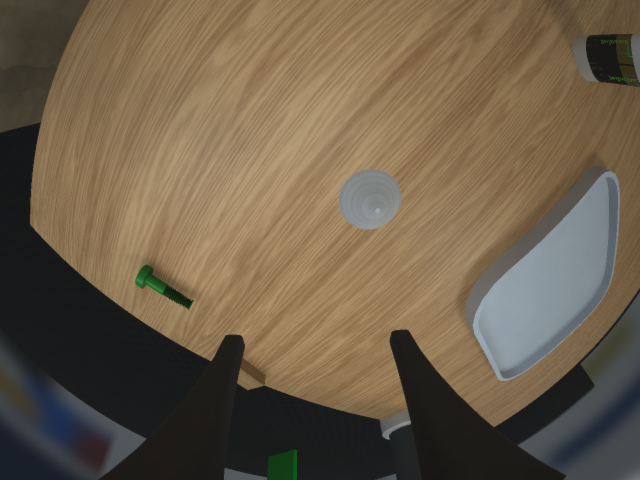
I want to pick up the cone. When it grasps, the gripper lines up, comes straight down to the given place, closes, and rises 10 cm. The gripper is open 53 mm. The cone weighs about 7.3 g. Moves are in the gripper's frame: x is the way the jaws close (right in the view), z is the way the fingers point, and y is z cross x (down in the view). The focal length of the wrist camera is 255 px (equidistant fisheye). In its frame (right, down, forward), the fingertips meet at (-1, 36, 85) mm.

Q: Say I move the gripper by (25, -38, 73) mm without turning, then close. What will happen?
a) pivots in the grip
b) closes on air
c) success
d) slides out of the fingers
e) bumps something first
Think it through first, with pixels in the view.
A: Open fingertips: (310, 181) and (406, 181)
Their height above the table: 15 mm
Way in: clear.
Between the pads: nothing. They close 7 mm short of it.
Answer: b

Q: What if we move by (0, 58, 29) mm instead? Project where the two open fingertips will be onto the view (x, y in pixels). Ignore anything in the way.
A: (273, 366) and (362, 363)

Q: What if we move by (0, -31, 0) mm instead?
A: (223, 269) and (406, 264)

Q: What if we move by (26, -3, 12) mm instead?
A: (314, 313) and (442, 303)

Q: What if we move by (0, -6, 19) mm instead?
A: (249, 296) and (381, 292)

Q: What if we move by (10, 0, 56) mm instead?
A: (283, 259) and (382, 256)

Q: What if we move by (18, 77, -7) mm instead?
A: (304, 432) and (397, 424)

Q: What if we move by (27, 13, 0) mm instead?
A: (320, 361) and (445, 348)

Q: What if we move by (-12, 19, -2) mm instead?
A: (224, 371) and (353, 372)
